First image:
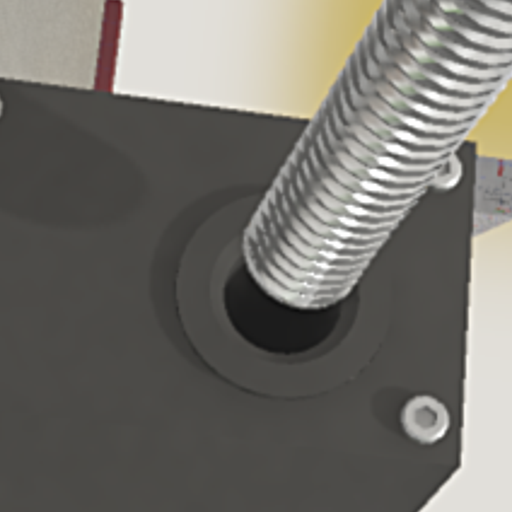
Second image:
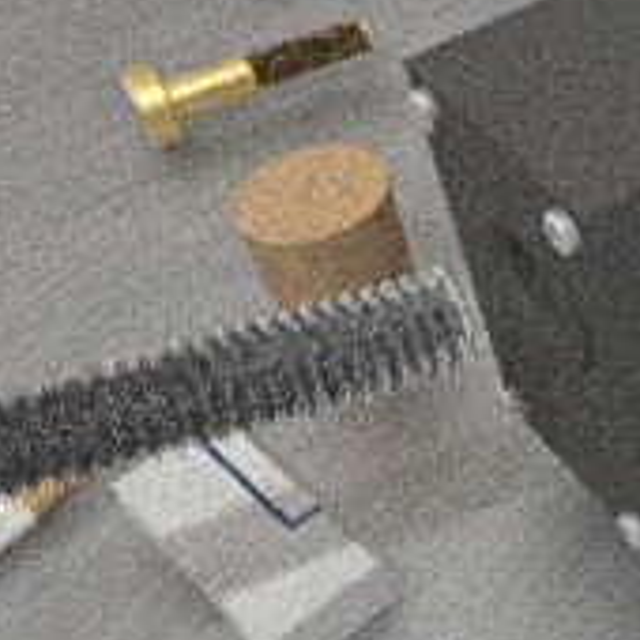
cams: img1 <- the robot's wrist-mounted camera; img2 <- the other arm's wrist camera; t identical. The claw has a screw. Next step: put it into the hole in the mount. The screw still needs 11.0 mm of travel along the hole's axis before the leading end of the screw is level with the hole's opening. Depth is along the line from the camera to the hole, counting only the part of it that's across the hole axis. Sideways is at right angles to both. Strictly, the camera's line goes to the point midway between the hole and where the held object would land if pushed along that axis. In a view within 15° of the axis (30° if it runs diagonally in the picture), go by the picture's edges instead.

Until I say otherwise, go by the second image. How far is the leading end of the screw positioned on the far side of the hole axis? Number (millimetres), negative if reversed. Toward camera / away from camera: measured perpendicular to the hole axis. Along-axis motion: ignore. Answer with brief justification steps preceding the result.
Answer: The second image: tip at (456, 318), hole at (526, 286)
The first image: tip at (299, 256), hole at (284, 292)
Let g be the gap along the axis, d the offset away from the second image's camera, and s the offset downward in the second image
s ≈ -0.9 mm
In the second image it looks 10.7 mm out along the axis: 0.96 g + 0.27 d = 10.7
In the first image it looks 0.0 mm across the axis (right is positive): -0.86 d - 0.51 s = 0.0
Solving: g = 11.0 mm, d = 0.5 mm
So: 0.5
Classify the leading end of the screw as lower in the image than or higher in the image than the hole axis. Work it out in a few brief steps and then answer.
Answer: Tip at (456, 318), hole at (526, 286)
Gap along the axis ≈ 11.0 mm
Pushed straight in, it lands at (522, 281)
Its miss has a component of 6.0 px toward the top of the picture
Scale that way ≈ 6.91 px/mm
Offset = 6.0 / 6.91 = 0.9 mm
So: Higher
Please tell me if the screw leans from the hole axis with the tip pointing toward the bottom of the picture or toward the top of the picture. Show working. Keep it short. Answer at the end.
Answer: Tip at (456, 318)
50 mm back along its center line: (69, 430)
If it were straight, that would be at (106, 508)
The difference has a component of 87.4 px toward the top of the picture
At about 8.04 px/mm, that's 87.4 / 8.04 = 10.9 mm
Its back end leans asin(10.9 / 50) = 13° that way, so its tip points toward the bottom of the picture
So: Down
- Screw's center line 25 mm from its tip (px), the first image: (366, 157)
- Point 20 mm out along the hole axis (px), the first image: (306, 236)
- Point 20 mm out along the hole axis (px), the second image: (403, 354)
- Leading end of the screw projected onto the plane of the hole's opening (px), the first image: (287, 285)
